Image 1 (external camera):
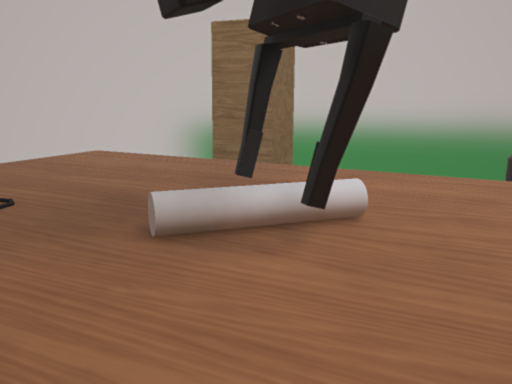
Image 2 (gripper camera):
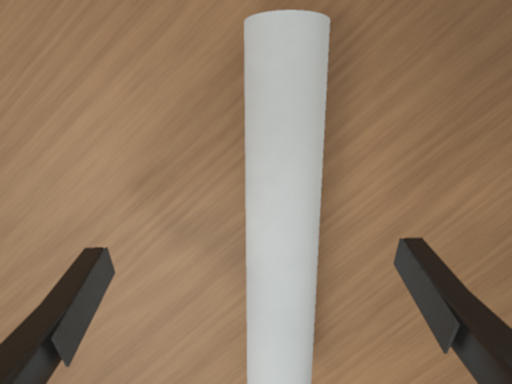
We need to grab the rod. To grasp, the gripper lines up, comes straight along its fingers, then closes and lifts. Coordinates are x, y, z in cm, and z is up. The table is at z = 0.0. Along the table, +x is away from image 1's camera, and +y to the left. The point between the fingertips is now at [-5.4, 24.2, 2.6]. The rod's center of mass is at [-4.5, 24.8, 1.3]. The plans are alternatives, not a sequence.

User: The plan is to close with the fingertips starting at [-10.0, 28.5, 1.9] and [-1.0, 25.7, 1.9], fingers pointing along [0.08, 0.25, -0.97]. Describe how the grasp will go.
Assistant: It slips out of the fingers as they lift.

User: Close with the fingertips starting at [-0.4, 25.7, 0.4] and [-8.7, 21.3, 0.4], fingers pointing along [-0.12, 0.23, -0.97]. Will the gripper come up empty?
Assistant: No.

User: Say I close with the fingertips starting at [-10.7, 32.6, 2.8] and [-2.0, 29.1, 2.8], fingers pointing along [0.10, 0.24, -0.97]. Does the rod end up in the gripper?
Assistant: No

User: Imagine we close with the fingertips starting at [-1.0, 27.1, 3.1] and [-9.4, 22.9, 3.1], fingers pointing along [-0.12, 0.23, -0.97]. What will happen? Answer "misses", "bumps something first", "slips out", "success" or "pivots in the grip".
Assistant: misses

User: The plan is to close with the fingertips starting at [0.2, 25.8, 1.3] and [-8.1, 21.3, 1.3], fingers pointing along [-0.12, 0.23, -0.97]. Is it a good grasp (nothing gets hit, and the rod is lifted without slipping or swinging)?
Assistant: Yes

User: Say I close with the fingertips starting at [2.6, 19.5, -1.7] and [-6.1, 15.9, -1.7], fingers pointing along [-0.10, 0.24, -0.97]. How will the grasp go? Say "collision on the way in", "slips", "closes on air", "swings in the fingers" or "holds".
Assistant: collision on the way in

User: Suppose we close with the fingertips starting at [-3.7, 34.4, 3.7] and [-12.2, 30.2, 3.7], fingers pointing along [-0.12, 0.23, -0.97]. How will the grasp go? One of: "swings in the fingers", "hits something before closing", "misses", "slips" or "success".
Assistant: misses

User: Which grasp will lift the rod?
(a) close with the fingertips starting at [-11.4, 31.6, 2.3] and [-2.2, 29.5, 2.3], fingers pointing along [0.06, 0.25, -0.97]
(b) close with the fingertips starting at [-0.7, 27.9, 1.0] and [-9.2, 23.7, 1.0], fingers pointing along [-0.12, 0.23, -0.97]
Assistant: (b)
